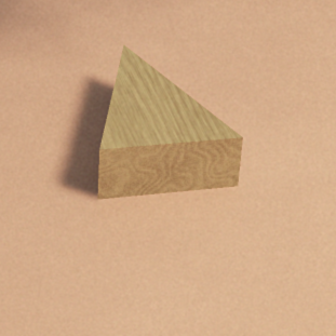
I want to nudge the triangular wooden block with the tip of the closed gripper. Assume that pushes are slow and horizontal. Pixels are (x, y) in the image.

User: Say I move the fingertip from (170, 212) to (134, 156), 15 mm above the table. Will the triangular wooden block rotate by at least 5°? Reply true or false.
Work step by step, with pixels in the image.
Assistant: In the image, it goes mostly up.
The center of mass is at (152, 130). Projected to the push's height, it's at (153, 126).
The push's line passes left of the center of mass.
Pushing up, left of the center of mass, turns it clockwise.
Answer: true
